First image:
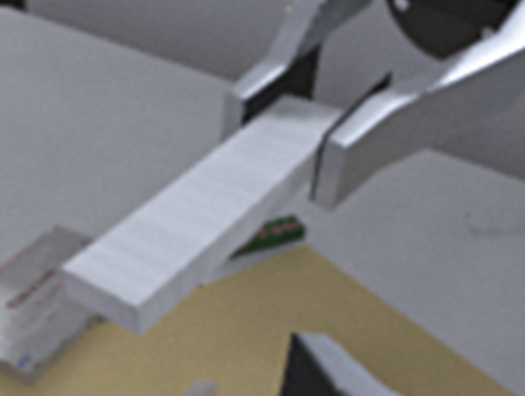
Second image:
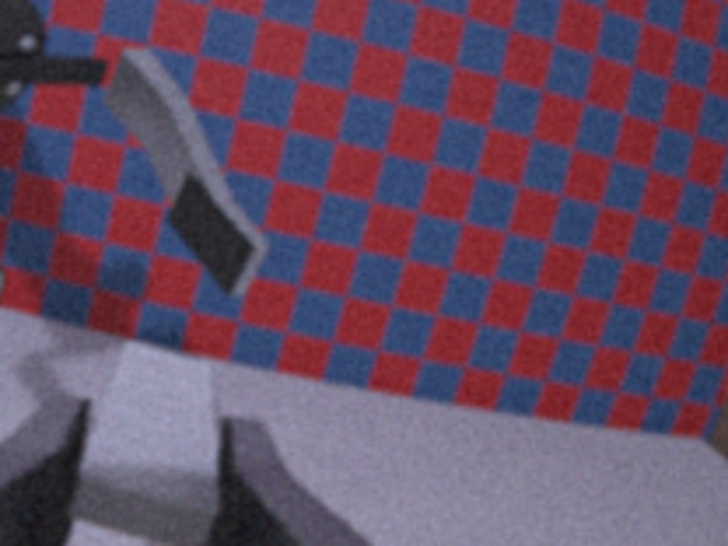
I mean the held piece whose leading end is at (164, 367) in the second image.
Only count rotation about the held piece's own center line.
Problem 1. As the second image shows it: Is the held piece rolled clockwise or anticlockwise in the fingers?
Clockwise
